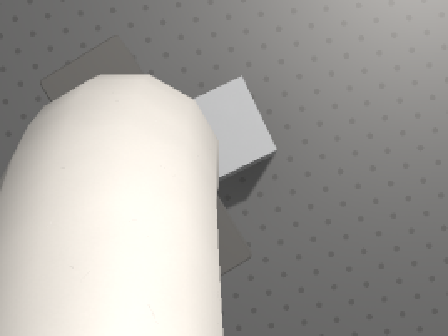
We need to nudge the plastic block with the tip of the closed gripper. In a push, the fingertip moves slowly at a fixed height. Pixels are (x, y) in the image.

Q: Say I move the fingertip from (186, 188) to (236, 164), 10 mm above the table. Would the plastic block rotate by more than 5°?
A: Yes.

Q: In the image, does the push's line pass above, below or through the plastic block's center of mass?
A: Below it

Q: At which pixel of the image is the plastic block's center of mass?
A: (229, 130)
